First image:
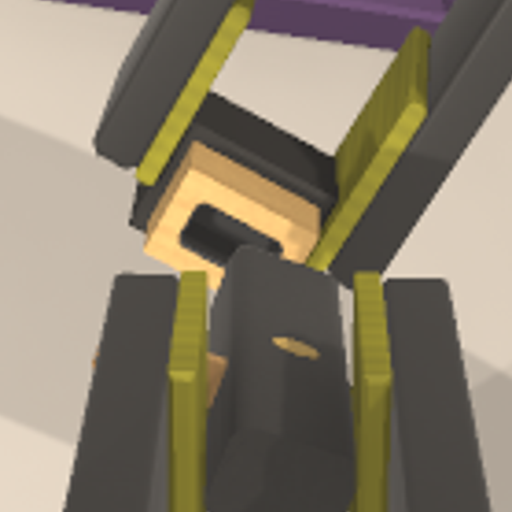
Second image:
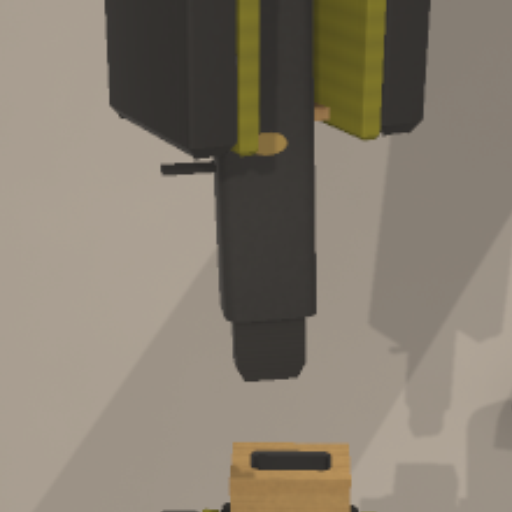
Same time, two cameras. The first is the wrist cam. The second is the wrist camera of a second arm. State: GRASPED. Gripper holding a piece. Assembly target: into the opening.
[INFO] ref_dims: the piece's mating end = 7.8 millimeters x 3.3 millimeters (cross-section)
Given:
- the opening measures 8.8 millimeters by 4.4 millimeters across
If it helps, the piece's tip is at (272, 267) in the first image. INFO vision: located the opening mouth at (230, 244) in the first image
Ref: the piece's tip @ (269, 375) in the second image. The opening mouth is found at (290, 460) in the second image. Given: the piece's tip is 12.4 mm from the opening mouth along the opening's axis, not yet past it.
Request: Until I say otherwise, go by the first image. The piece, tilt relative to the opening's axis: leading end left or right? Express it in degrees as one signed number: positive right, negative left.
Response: -2
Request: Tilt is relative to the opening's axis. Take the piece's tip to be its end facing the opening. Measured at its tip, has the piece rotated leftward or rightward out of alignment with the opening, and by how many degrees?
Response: Leftward, 2°
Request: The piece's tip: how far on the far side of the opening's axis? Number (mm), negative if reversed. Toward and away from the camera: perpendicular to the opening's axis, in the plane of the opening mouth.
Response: -2.4
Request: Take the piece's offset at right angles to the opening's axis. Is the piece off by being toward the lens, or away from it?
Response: Toward the lens, 2.4 mm.
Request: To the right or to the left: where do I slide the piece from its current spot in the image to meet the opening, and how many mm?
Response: To the left, 3.9 mm
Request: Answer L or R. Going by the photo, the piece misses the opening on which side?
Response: R
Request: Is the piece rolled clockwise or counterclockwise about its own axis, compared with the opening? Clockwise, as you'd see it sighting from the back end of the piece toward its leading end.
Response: Counterclockwise
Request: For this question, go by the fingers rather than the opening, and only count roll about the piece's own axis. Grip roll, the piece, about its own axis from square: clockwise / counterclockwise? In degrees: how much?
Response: Clockwise, 20°
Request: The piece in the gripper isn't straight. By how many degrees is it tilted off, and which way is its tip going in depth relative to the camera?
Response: 2°, tip toward the camera
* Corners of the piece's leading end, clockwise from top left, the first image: (246, 244), (308, 265), (298, 290), (236, 269)
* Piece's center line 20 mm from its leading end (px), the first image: (276, 359)
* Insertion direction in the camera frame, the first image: [0.04, -0.36, 0.93]
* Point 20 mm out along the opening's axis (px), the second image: (293, 298)
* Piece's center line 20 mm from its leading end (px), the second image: (264, 196)
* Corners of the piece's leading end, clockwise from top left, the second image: (242, 373), (294, 369), (297, 378), (244, 382)
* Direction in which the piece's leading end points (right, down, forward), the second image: [0.03, 0.87, 0.49]
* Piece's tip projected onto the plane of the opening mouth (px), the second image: (268, 475)
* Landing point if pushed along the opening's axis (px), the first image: (273, 222)
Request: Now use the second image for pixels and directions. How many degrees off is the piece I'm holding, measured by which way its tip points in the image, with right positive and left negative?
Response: 2°
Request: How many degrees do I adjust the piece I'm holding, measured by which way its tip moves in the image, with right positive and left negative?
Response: -2°
